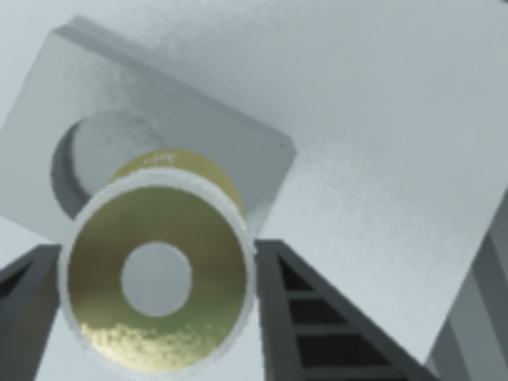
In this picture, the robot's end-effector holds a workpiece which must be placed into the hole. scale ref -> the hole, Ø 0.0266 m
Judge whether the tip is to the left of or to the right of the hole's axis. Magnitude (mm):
15 mm right
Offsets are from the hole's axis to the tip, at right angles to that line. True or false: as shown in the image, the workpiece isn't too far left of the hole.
True
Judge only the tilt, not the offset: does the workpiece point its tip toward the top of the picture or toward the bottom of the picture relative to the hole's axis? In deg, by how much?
5 deg down
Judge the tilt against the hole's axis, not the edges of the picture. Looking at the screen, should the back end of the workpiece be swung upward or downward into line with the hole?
downward
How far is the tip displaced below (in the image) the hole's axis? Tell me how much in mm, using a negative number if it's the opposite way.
0
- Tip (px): (170,224)
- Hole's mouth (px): (112,173)
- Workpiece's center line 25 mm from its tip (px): (164,247)
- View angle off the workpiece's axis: 8 deg
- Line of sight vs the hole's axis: 11 deg
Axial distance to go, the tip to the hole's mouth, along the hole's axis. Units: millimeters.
Hard to tell from nearly end-on: roughly 24 to 50 mm. A side view would settle it.
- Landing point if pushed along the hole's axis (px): (179,174)
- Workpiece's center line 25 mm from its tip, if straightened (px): (163,262)
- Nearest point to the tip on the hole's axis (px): (86,223)
